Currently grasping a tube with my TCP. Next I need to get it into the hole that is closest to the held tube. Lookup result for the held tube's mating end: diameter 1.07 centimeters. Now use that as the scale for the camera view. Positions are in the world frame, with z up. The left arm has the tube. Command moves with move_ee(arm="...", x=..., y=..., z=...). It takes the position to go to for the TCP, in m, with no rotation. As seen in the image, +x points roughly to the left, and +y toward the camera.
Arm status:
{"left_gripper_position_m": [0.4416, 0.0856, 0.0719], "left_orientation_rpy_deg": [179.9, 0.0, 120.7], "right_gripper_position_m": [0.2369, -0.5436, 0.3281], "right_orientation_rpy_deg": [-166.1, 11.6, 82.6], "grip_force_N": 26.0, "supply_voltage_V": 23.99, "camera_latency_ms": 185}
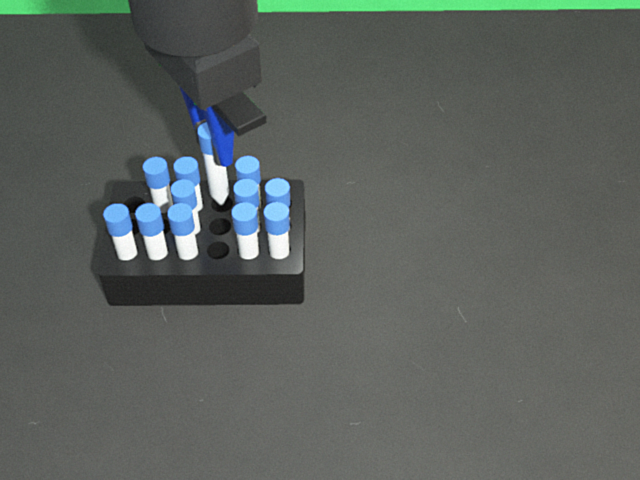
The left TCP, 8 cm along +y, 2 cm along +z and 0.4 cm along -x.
move_ee(arm="left", x=0.4376, y=0.1656, z=0.0919)
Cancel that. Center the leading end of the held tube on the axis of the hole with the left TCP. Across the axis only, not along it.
move_ee(arm="left", x=0.4412, y=0.0850, z=0.0719)
